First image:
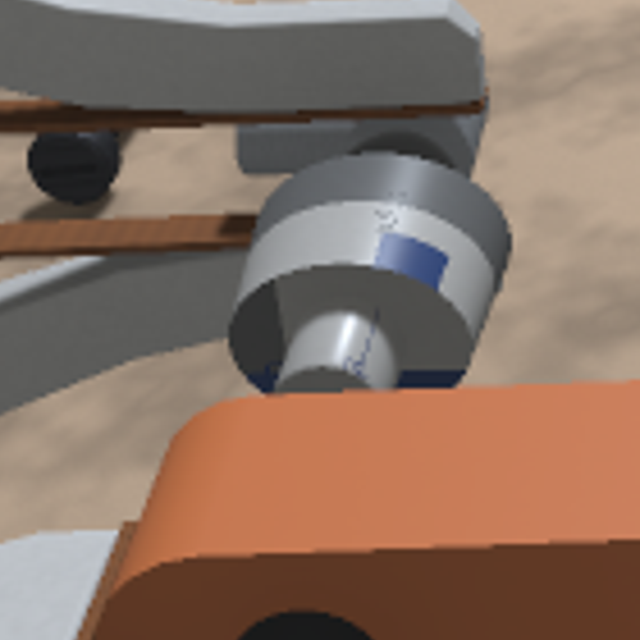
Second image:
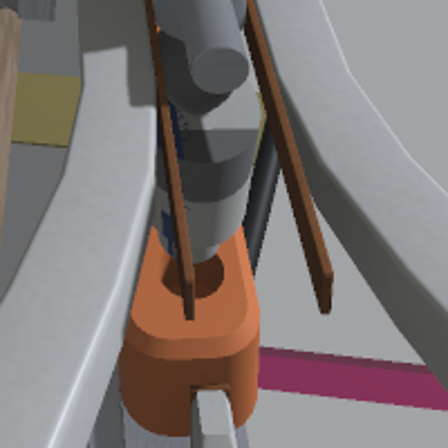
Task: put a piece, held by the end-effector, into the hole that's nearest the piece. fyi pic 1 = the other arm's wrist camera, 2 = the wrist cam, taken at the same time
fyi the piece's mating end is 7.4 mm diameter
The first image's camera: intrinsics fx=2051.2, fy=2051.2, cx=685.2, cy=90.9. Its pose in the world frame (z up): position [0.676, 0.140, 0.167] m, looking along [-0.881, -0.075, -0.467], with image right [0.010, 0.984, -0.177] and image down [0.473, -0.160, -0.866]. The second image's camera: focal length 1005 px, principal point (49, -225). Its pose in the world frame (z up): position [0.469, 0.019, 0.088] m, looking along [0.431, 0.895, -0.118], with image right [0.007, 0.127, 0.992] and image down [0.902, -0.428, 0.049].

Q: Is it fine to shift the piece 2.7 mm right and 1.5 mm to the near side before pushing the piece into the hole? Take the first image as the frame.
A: No. Tilt the piece's rear end 3° to the far side, pivoting on its tip. Then make that move, and push it straight in.
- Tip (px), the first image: (328, 412)
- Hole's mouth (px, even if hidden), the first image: (354, 490)
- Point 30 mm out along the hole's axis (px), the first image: (415, 240)
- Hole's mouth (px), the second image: (190, 269)
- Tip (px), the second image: (189, 238)
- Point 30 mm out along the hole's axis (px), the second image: (190, 86)
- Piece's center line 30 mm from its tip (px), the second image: (197, 33)
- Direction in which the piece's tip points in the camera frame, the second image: [0.02, 0.92, 0.39]
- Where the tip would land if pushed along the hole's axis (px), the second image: (189, 291)
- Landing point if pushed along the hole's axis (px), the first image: (303, 500)
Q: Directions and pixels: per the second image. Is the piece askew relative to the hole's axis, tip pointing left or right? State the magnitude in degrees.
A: Left, 2°
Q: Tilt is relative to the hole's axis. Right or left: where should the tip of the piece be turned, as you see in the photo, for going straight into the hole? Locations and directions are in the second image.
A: right
